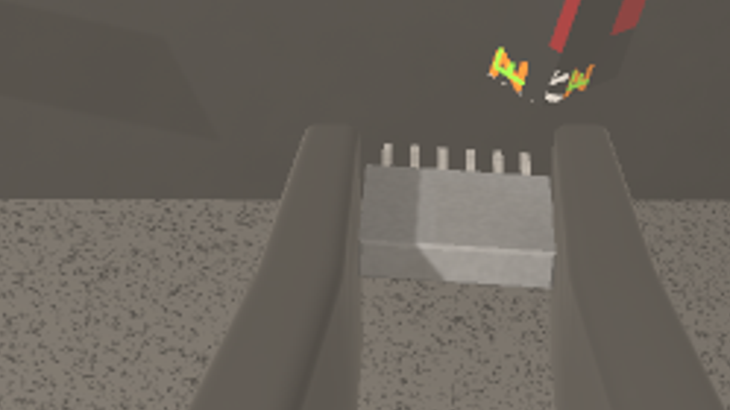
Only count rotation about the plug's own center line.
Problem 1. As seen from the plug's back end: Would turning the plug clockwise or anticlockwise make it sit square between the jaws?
anticlockwise

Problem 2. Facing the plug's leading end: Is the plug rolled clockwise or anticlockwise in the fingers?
anticlockwise
